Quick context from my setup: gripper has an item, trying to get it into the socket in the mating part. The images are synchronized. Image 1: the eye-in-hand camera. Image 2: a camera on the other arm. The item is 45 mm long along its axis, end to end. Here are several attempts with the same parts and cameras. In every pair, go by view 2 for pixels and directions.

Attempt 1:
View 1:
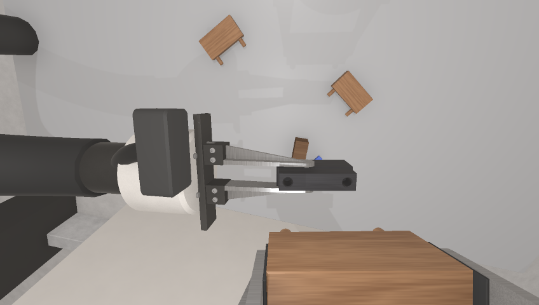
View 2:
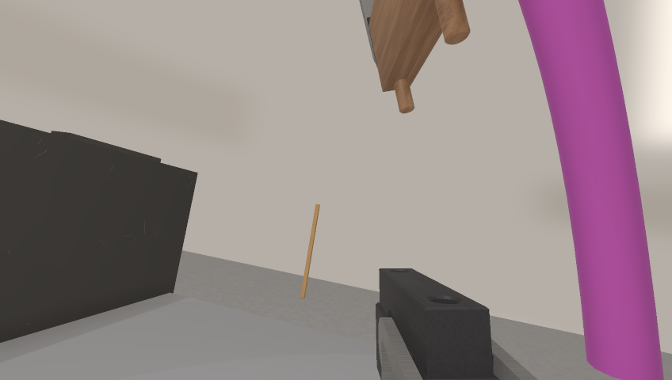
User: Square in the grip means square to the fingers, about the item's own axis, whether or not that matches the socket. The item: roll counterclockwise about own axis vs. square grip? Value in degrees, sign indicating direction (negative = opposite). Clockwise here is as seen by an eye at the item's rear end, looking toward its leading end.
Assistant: 0.0

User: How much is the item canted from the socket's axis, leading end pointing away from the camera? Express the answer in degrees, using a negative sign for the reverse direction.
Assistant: 3.1

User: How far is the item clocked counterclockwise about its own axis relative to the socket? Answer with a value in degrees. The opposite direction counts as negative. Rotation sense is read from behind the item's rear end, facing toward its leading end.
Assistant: 1.1

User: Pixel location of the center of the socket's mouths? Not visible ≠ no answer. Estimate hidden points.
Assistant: (416, 281)

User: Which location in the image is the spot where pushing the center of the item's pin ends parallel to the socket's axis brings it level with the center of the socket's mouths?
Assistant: (435, 284)

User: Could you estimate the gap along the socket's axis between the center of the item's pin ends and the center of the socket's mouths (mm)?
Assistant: 64.0

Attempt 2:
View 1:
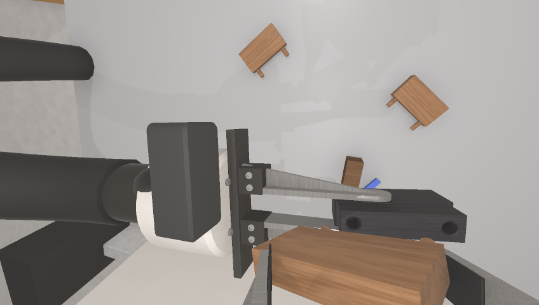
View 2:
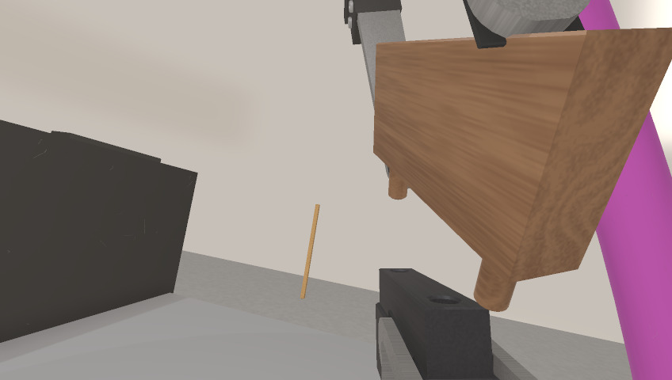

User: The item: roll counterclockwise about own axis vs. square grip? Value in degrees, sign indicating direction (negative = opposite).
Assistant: 9.7

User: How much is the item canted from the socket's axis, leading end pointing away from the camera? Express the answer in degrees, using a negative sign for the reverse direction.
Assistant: 33.2

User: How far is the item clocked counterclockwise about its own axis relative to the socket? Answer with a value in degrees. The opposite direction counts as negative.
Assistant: 10.5

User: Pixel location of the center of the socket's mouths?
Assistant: (416, 281)

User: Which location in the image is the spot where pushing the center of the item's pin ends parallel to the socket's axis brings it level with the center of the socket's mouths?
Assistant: (434, 294)

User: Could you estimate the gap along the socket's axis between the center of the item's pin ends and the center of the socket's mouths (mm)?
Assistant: 15.1

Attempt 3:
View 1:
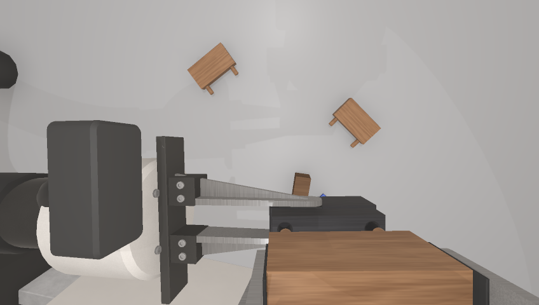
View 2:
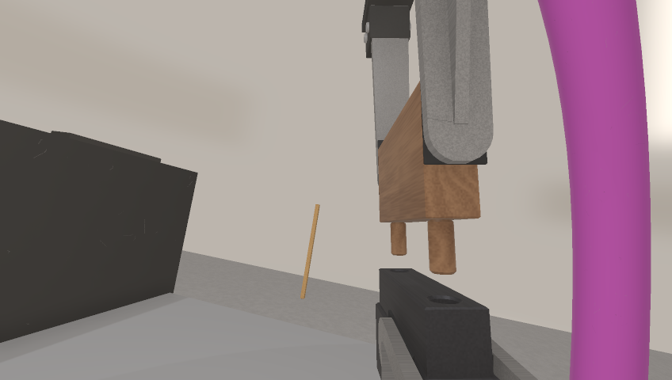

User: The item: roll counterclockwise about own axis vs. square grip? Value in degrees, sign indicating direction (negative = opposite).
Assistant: 0.0

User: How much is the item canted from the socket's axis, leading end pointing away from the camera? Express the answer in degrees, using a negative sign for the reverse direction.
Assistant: 0.0

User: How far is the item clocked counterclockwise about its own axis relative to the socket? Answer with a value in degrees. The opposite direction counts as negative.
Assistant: 0.0

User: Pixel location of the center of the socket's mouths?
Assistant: (416, 281)

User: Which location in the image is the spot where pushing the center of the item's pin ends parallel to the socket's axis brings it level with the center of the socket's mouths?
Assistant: (416, 281)

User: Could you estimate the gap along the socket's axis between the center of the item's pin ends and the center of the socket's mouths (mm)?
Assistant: 6.1

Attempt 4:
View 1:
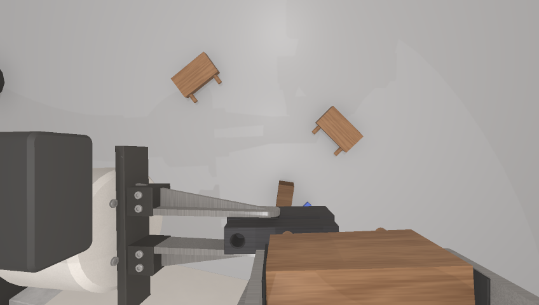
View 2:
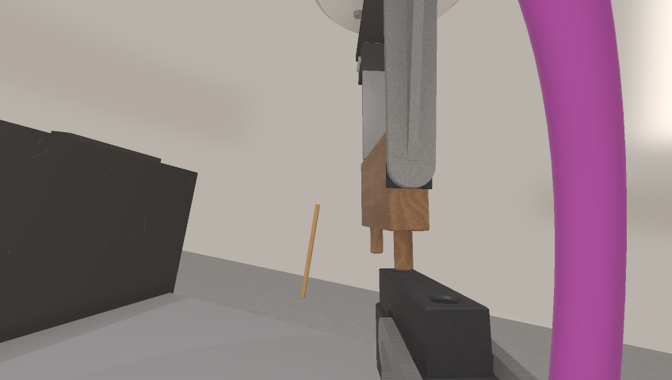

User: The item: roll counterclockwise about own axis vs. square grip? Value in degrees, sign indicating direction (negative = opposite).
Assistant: 2.2

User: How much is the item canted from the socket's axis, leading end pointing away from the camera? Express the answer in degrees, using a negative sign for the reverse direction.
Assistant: 1.7

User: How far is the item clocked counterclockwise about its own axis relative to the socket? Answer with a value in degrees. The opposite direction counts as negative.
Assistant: 2.2

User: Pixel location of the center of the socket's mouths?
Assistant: (416, 281)

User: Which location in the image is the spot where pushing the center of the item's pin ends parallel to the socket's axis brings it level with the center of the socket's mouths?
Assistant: (387, 269)

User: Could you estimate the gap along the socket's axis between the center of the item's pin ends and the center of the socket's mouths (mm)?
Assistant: 3.9

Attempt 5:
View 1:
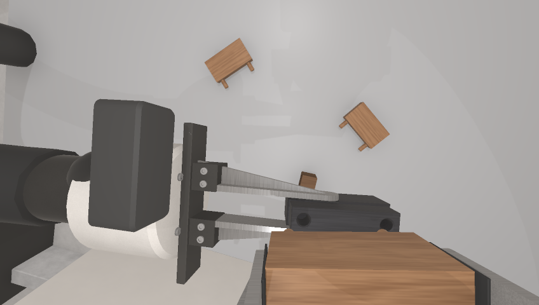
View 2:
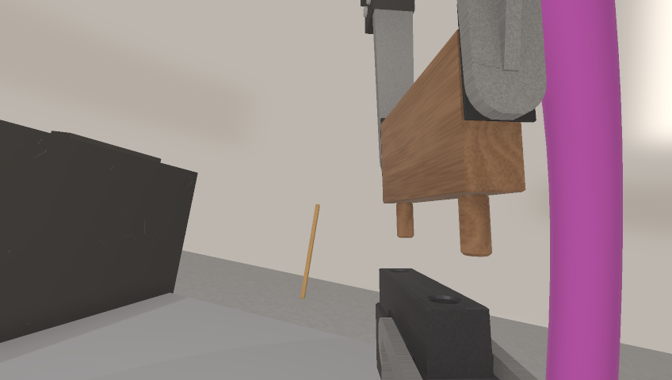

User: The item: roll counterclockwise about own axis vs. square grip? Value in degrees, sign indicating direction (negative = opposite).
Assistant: 0.0

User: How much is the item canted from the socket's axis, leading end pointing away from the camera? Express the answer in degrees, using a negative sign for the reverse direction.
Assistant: 2.8

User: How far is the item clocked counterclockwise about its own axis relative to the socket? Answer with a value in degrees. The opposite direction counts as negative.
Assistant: 4.4

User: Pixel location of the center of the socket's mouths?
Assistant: (416, 281)

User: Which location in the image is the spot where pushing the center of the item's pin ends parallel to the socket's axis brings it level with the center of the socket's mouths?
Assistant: (433, 287)

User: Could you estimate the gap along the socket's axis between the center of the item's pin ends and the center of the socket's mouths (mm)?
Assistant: 12.2

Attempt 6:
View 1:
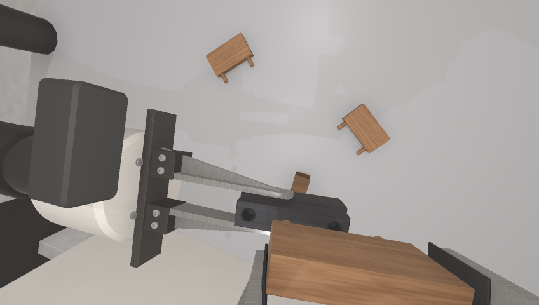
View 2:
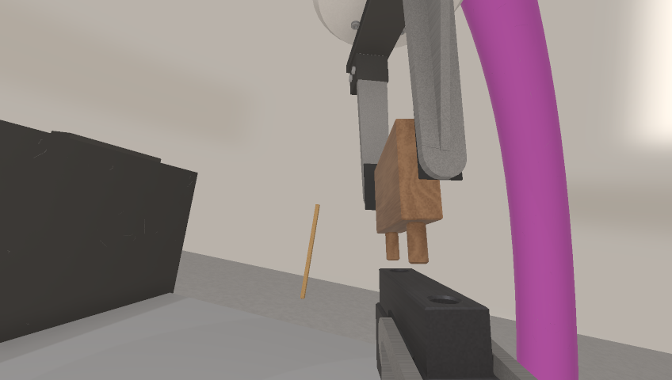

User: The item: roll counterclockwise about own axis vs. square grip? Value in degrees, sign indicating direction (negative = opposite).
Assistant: -10.4

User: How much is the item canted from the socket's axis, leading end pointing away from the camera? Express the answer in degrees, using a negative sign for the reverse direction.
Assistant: -4.9

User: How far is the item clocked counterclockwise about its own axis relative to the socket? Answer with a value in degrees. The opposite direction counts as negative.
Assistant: -1.9

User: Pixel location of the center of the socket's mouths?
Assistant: (416, 281)

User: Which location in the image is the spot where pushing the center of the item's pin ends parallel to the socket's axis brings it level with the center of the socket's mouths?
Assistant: (403, 271)

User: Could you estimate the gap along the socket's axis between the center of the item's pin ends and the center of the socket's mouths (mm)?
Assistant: 3.7
